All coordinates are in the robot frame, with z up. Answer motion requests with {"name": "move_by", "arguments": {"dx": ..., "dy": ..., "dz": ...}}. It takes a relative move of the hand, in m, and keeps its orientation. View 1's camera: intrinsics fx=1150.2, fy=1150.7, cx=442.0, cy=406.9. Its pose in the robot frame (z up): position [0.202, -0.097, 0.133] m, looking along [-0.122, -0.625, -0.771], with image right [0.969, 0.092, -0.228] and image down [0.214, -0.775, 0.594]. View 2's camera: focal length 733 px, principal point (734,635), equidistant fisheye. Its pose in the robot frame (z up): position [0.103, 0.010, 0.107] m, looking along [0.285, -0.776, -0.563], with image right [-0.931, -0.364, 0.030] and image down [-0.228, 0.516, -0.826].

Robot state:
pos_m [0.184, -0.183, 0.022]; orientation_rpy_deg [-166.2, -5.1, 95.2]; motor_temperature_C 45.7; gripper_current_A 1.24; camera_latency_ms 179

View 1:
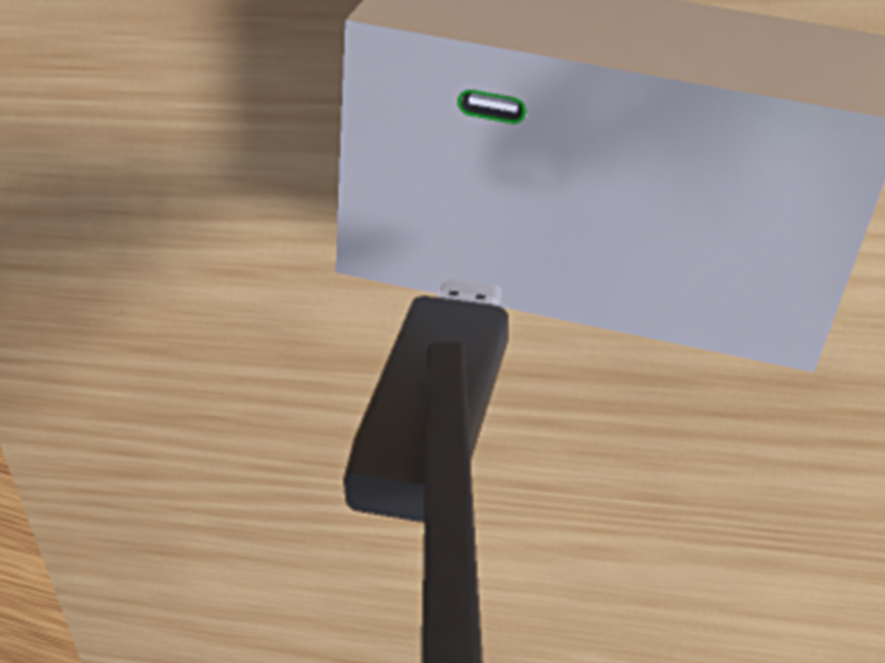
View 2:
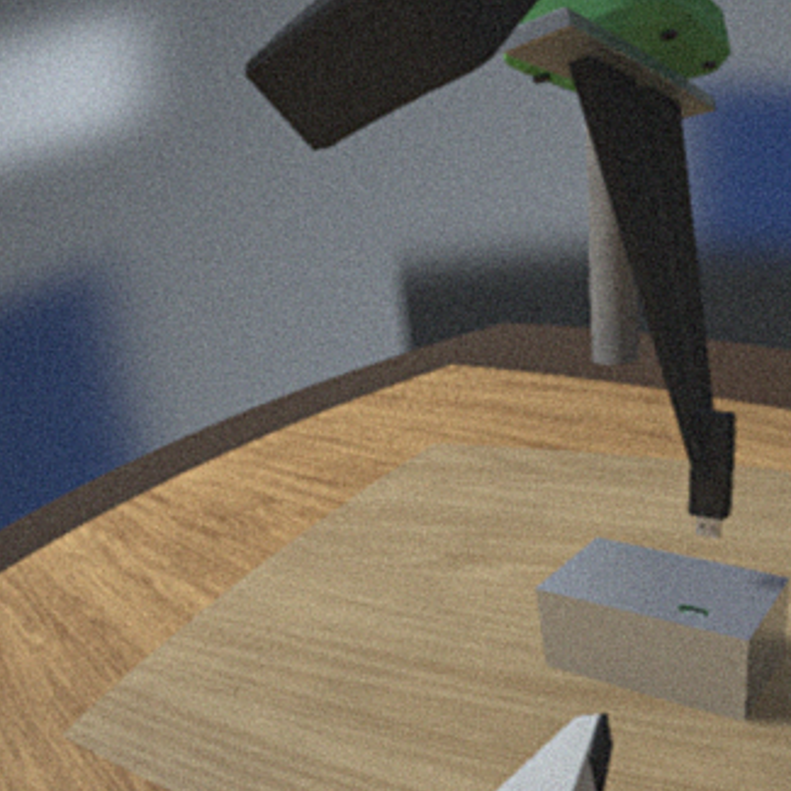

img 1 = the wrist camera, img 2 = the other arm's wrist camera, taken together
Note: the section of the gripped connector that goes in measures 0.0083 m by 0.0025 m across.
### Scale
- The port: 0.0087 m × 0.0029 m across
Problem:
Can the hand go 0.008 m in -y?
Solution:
{"name": "move_by", "arguments": {"dx": 0.000, "dy": -0.008, "dz": 0.000}}
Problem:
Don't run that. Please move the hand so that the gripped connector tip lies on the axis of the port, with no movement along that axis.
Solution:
{"name": "move_by", "arguments": {"dx": -0.003, "dy": 0.019, "dz": 0.000}}
